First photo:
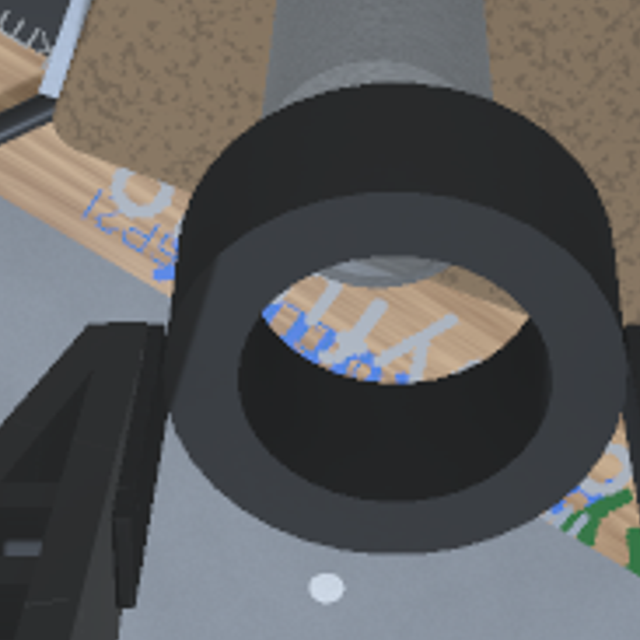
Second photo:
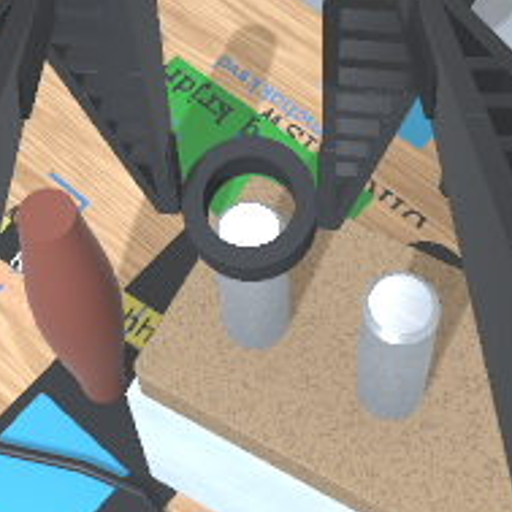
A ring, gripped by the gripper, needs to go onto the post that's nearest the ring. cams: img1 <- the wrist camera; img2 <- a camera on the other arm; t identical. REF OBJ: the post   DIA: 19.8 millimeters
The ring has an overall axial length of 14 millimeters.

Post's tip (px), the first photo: (377,186)
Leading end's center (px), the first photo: (395,267)
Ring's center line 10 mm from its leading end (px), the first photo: (395,347)
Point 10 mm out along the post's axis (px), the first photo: (376,237)
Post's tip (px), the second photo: (248,230)
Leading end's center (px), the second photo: (252,216)
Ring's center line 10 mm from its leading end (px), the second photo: (249,205)
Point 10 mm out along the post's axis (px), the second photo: (247,212)
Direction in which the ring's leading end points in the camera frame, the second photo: [0.08, 0.42, 0.90]
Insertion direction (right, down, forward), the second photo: [0.05, 0.60, 0.80]
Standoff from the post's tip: 11 mm
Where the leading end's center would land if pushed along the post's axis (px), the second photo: (253,237)
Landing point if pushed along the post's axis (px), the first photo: (395,208)
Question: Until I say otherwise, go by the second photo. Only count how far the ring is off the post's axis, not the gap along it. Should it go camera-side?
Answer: No.
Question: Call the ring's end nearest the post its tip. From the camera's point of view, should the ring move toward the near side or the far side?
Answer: Toward the far side.
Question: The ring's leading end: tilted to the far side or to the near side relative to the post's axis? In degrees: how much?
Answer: Far side, 11°
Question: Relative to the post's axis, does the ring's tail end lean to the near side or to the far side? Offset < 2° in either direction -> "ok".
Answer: Near side
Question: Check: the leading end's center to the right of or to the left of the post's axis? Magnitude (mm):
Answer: Right, 1 mm
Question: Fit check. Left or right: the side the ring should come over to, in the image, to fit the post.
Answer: Left
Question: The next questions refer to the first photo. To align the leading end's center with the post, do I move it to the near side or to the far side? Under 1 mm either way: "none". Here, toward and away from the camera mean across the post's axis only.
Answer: Near side
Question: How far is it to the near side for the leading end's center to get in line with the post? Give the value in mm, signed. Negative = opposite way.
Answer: 2
